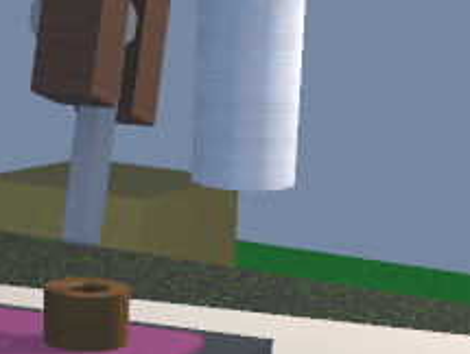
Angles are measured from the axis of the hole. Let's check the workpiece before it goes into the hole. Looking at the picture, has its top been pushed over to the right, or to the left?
Right
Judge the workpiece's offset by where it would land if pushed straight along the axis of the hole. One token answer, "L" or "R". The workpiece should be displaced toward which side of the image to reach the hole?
R
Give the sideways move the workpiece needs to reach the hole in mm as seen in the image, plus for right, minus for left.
+1.9 mm
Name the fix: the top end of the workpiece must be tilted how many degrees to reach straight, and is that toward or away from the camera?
14.3 degrees toward the camera
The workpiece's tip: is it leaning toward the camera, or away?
toward
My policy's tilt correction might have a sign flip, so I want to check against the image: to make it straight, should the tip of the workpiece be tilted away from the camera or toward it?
The tip should be tilted away from the camera.
